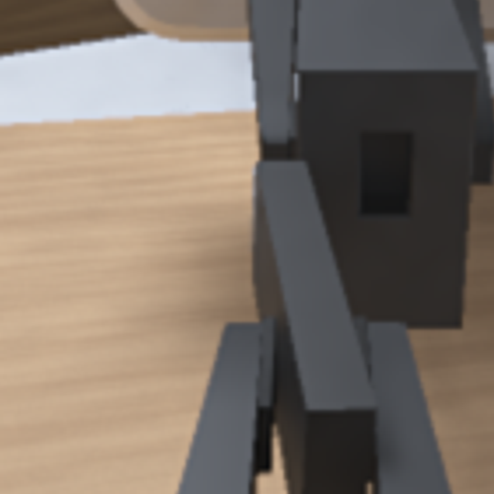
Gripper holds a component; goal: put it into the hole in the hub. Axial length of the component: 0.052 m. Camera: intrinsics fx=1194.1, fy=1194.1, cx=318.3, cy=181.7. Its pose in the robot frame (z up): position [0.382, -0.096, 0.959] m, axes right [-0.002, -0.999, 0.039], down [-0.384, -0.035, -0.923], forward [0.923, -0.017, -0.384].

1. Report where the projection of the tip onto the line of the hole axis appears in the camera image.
(385, 179)
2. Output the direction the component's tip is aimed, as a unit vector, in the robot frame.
[0.99, 0.13, 0.05]
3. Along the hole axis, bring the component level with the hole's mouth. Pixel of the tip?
(272, 193)
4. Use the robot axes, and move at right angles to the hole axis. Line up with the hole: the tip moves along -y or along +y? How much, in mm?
13.1 mm -y
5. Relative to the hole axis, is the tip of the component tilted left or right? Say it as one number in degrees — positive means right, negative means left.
-8
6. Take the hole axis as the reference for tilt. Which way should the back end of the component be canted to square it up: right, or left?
It should be canted left.
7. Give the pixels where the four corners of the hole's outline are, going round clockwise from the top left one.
(361, 134), (411, 134), (408, 217), (360, 217)
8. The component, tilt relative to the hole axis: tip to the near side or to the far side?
Near side
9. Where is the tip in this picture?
(272, 195)
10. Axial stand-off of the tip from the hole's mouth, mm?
0.8 mm
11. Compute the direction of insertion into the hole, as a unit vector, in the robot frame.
[1.00, 0.00, 0.03]
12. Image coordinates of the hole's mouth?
(385, 176)
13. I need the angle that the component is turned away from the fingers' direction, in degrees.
8
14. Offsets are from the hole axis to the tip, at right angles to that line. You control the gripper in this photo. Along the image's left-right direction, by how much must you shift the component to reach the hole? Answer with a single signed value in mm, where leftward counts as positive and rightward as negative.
-13.3 mm
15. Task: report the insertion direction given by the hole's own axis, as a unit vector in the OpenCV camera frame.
[0.00, -0.41, 0.91]
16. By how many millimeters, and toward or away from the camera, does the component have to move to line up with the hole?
1.8 mm toward the camera.
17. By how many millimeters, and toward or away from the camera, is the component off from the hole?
1.8 mm away from the camera.
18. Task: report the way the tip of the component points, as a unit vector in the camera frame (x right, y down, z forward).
[-0.13, -0.43, 0.89]
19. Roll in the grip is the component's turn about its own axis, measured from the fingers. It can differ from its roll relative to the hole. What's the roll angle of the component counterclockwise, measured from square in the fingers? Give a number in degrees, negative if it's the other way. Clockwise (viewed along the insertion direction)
-3
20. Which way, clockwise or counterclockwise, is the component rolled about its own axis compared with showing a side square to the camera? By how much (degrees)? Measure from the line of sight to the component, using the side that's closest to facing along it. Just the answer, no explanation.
13° clockwise
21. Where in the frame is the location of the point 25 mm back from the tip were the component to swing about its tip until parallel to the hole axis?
(263, 303)
